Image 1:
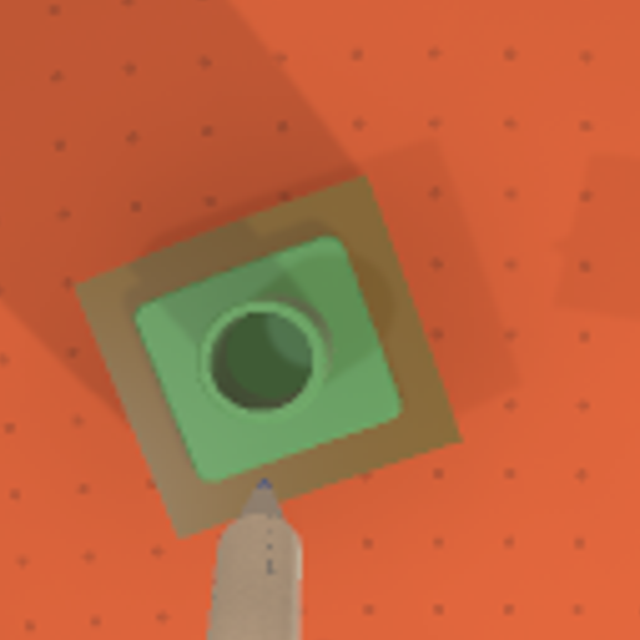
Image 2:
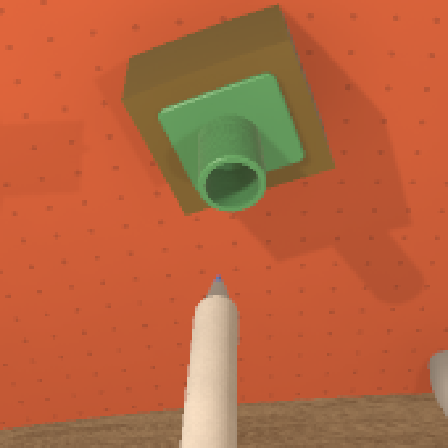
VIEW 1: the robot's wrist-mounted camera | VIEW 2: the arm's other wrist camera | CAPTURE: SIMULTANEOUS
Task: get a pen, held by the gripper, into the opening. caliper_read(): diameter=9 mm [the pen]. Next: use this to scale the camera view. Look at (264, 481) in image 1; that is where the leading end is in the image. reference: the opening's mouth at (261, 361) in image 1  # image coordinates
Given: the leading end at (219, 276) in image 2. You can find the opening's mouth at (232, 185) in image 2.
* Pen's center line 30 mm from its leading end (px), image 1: (256, 599)
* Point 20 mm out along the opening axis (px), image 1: (248, 371)
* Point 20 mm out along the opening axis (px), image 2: (235, 223)
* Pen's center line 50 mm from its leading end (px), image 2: (211, 397)
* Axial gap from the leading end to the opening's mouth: 56.3 mm
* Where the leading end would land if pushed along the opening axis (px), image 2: (212, 156)
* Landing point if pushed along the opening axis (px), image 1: (296, 425)

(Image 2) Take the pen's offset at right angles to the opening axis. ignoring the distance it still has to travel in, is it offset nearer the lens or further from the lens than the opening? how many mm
nearer the lens, 10.8 mm

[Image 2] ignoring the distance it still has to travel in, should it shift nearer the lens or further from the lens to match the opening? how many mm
further from the lens, 10.8 mm

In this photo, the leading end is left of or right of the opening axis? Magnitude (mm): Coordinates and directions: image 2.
Left, 5.0 mm

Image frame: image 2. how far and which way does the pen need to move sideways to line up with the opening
5.0 mm right

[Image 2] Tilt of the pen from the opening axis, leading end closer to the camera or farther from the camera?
Farther

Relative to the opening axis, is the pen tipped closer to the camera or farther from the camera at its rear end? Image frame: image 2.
Closer
